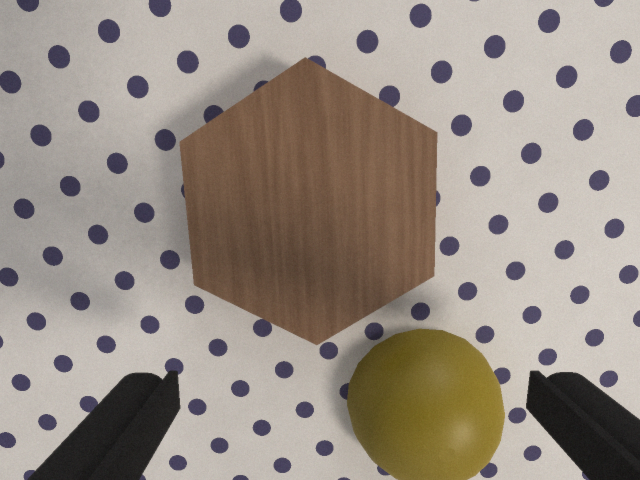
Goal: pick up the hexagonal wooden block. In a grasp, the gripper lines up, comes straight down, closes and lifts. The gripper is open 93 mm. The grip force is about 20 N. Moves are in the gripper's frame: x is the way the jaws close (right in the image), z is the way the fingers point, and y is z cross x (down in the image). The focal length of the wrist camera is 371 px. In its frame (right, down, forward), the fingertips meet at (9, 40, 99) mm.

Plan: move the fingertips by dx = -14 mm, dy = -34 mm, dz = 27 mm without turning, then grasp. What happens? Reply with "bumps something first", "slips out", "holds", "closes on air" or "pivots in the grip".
holds
